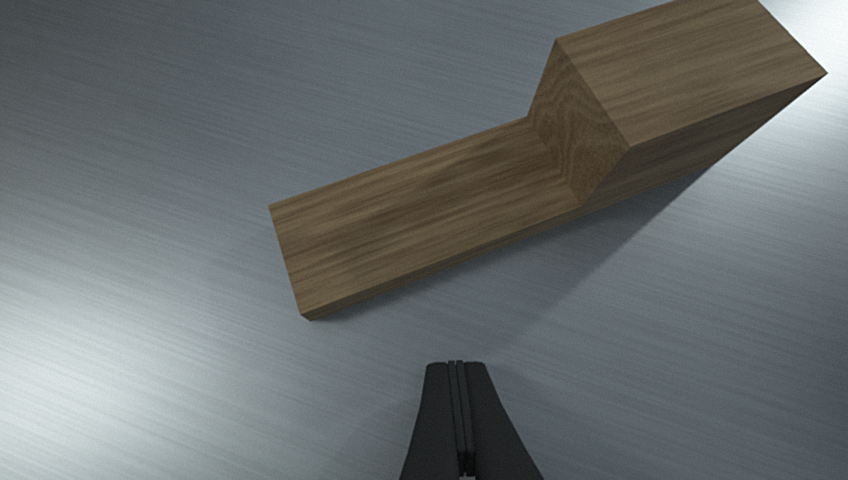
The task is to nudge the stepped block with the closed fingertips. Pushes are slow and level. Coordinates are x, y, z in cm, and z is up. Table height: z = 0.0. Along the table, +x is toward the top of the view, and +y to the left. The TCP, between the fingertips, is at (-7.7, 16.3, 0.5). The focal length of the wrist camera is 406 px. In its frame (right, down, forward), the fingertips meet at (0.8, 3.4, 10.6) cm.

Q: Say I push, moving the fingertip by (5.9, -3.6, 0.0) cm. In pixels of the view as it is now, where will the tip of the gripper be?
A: (565, 174)

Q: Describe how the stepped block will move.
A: It slides, and turns clockwise by about 15° (seen from above).
